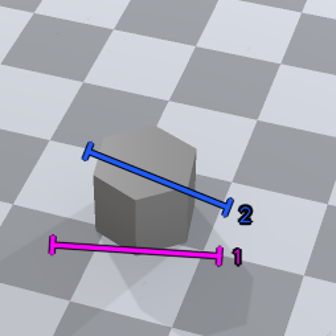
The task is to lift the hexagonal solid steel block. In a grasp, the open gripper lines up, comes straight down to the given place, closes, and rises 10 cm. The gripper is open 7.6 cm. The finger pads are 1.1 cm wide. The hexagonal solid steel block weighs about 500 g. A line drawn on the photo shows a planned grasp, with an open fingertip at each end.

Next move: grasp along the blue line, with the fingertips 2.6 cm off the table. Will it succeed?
Yes
